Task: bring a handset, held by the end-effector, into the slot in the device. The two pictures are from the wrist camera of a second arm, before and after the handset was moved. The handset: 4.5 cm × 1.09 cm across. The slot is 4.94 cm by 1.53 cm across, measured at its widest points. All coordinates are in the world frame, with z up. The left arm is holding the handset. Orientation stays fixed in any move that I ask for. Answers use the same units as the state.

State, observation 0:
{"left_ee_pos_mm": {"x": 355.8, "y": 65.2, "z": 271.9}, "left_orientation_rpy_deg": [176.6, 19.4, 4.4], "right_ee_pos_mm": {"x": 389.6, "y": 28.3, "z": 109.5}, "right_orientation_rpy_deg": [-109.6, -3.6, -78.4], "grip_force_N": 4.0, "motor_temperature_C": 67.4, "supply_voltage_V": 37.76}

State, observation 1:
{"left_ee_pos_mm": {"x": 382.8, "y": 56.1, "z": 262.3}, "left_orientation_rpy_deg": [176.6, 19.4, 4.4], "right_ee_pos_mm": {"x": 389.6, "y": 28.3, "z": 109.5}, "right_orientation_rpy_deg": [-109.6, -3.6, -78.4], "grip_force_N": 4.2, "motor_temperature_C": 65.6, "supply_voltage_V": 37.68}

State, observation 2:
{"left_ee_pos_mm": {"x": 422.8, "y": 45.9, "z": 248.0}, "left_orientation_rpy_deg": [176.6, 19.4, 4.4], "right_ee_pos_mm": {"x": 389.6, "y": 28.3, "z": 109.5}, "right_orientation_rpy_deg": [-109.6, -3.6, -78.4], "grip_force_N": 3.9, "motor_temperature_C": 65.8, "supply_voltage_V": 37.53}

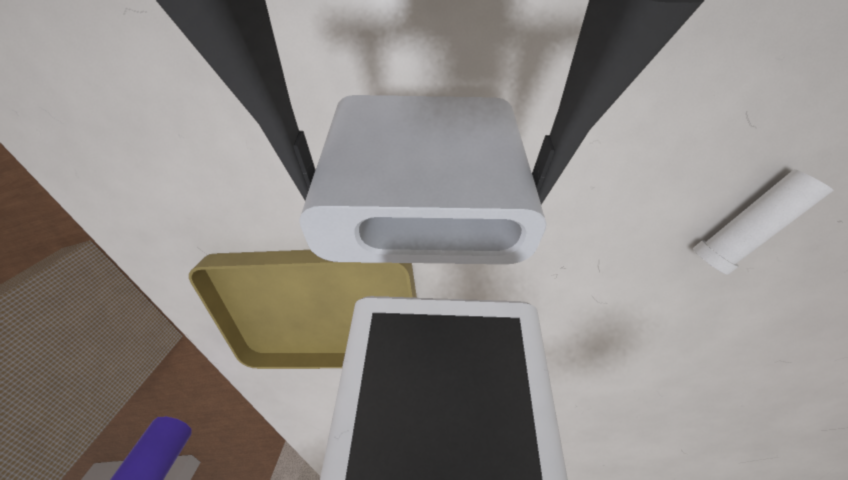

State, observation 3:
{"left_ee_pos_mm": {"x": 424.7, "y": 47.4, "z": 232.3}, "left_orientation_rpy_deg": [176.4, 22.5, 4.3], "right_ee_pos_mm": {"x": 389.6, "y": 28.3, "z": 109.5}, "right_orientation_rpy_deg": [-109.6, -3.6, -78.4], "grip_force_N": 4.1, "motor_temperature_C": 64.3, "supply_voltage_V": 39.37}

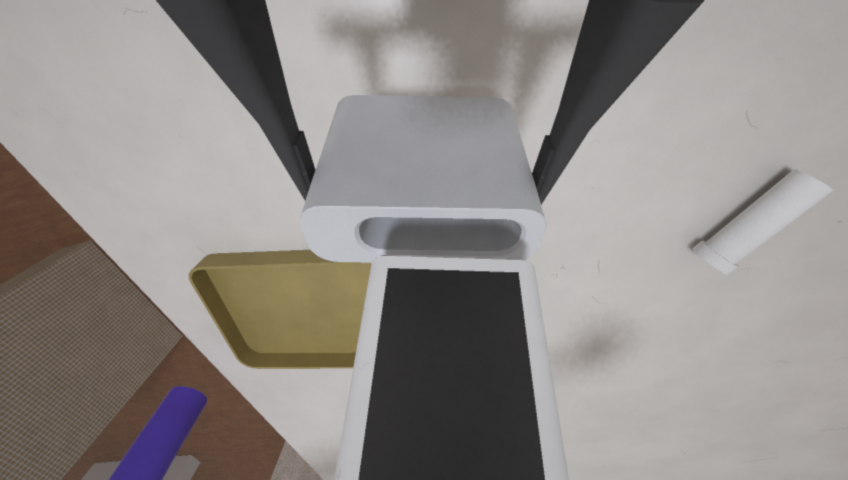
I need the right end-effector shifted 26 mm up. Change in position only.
{"x": 0.0, "y": 0.0, "z": 26.0}
